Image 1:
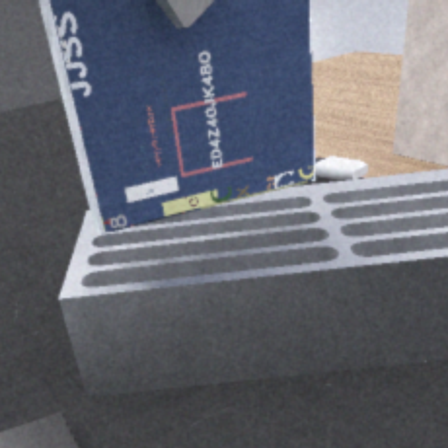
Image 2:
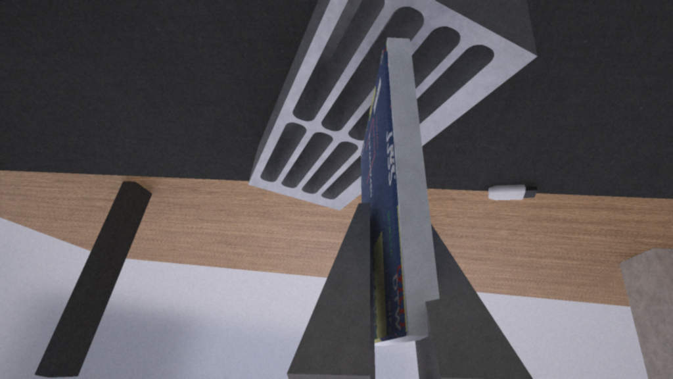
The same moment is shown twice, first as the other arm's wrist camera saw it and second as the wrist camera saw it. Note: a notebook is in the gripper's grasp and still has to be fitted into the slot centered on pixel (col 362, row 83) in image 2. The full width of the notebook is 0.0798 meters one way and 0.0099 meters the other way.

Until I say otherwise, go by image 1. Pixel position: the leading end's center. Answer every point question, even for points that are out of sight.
(210, 204)
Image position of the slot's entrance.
(206, 246)
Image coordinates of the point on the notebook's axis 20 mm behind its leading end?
(201, 137)
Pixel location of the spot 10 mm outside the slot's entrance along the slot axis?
(203, 215)
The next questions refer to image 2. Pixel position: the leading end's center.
(380, 112)
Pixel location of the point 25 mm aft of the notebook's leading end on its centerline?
(382, 158)
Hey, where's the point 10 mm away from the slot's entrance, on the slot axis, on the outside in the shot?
(360, 100)
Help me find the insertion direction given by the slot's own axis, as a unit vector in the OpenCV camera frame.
[0.12, -0.89, 0.44]
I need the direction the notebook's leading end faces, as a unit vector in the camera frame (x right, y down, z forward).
[0.02, -0.90, 0.44]
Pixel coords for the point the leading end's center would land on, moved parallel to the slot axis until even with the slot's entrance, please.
(381, 95)
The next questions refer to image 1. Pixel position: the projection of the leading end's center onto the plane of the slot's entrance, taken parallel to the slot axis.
(212, 233)
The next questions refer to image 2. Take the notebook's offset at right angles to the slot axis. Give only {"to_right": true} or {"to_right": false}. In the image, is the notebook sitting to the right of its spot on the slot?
{"to_right": true}
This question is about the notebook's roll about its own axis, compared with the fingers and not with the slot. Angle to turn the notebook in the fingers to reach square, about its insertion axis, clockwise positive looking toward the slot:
-10°
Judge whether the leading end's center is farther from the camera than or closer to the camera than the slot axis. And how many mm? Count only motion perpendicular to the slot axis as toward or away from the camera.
7.0 mm farther
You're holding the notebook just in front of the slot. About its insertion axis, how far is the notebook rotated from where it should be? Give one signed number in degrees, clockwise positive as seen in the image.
-21°
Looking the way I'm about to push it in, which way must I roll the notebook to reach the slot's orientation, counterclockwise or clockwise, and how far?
Clockwise, 21°.
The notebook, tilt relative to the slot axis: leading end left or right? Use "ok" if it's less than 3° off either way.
Left
